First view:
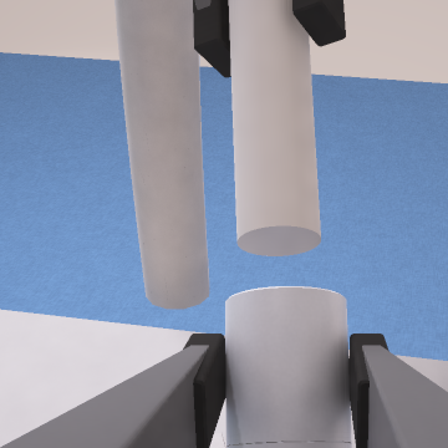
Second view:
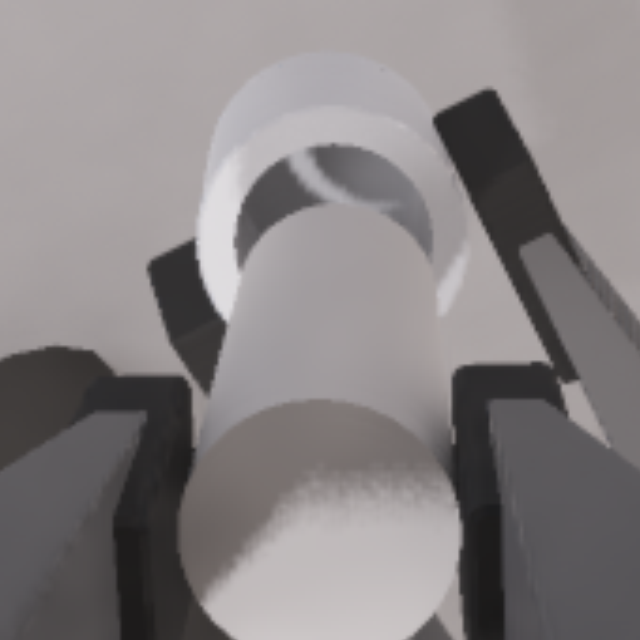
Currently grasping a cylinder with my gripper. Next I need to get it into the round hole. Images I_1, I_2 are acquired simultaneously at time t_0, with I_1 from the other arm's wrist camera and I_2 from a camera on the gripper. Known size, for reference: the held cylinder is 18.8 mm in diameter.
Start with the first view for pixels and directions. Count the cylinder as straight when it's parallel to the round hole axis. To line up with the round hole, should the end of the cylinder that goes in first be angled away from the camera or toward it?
away
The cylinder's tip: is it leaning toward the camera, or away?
toward
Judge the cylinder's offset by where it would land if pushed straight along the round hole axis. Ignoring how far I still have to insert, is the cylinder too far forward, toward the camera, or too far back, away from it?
It's too far forward.
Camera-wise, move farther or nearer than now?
Farther
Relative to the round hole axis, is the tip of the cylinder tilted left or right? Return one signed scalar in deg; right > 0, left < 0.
1
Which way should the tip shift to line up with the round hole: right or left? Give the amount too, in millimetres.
Right, 1.2 mm
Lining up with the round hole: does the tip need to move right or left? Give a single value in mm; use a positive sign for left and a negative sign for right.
-1.2
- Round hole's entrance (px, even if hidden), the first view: x=285, y=301
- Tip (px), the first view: x=279, y=241
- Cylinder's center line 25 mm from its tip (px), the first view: x=274, y=138
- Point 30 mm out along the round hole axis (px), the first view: x=282, y=174
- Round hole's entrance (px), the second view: x=333, y=242
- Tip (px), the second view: x=337, y=302
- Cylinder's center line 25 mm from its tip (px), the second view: x=331, y=374
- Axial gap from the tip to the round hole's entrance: 13.1 mm
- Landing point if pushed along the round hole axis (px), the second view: x=334, y=267
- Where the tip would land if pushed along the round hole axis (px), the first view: x=280, y=299
